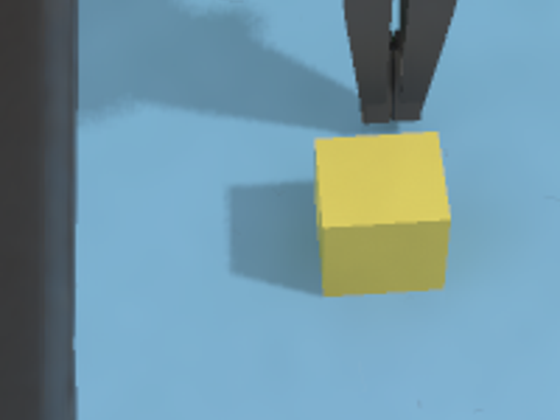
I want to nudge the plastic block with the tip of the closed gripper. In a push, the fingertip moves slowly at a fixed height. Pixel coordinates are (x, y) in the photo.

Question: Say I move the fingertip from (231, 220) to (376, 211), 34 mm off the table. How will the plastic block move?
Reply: It slides, and turns counterclockwise by about 25° (seen from above).
